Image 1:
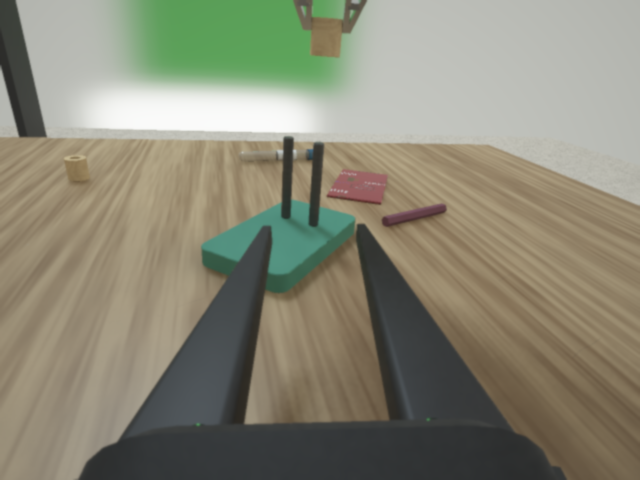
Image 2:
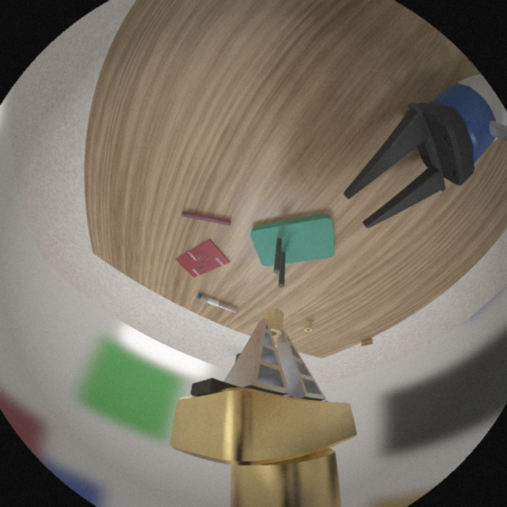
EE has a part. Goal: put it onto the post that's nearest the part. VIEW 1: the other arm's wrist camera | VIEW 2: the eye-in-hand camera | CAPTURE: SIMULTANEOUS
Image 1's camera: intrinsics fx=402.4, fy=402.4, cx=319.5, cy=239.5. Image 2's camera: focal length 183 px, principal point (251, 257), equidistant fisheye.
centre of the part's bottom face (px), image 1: (325, 56)
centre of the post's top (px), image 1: (319, 142)
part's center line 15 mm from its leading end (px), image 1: (327, 23)
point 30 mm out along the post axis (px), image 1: (322, 86)
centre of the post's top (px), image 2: (276, 272)
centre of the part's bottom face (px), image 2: (273, 313)
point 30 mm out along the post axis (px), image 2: (274, 298)
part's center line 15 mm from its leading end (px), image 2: (271, 330)
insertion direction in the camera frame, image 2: [0.16, -0.65, 0.74]
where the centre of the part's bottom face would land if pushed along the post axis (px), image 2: (277, 271)
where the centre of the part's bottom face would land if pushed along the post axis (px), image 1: (318, 142)
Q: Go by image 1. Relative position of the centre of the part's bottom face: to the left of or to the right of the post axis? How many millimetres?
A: 0.0 mm
